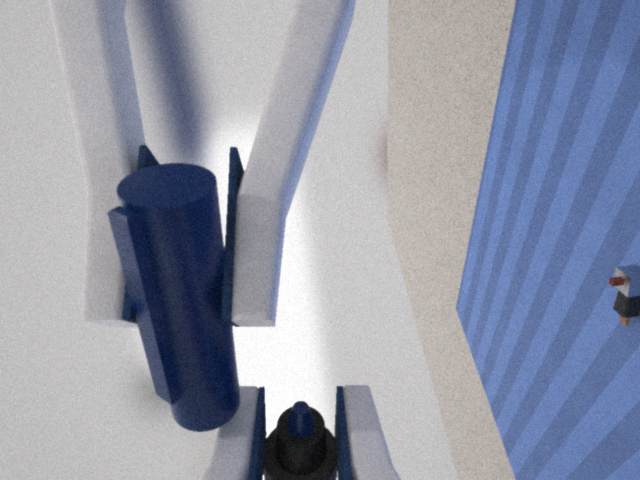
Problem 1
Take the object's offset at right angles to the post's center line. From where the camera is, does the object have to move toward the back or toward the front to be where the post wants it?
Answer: front
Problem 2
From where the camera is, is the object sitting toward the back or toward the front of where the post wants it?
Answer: back
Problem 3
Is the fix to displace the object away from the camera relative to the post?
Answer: No
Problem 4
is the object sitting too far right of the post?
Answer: no
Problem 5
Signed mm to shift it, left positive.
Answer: -21.7 mm
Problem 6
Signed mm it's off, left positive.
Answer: 21.7 mm
